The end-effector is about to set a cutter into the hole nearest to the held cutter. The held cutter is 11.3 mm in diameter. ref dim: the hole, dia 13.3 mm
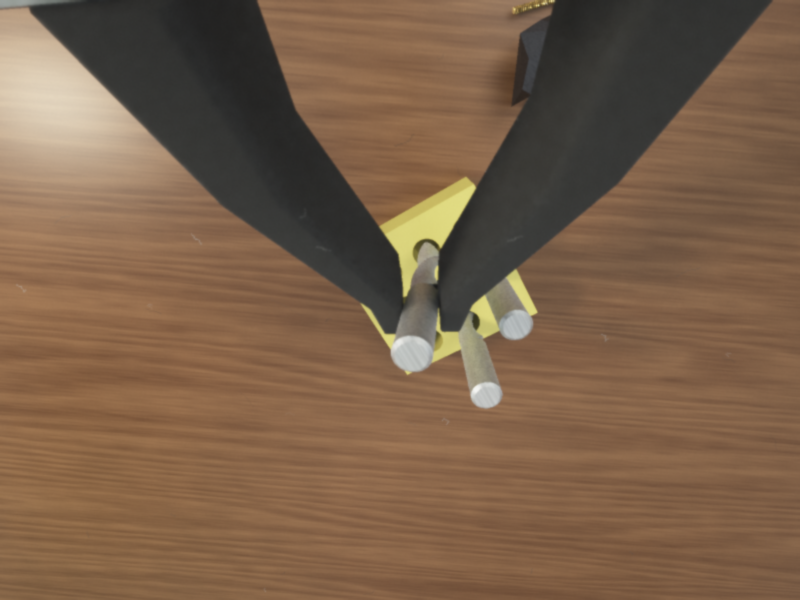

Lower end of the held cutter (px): (432, 252)
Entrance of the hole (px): (426, 252)
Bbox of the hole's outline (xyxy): [412, 238, 441, 266]
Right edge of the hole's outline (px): (440, 250)
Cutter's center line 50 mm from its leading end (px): (422, 302)
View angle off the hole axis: 16°
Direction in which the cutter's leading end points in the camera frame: [0.13, -0.43, 0.89]
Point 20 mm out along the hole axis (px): (428, 265)
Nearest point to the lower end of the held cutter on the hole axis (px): (427, 259)
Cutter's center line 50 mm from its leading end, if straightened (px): (438, 294)
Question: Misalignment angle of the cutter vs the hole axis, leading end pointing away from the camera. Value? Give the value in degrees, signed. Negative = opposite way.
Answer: -2
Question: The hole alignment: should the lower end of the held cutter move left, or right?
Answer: Left
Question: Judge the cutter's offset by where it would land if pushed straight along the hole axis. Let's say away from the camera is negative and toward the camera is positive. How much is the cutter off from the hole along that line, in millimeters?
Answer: +2.8 mm
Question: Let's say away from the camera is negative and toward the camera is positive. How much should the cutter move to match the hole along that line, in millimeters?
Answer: -2.8 mm
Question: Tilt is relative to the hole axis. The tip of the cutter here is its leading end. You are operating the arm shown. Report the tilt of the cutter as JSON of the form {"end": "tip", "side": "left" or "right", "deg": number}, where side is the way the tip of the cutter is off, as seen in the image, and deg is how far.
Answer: {"end": "tip", "side": "right", "deg": 6}
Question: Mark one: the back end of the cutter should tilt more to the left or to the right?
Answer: right
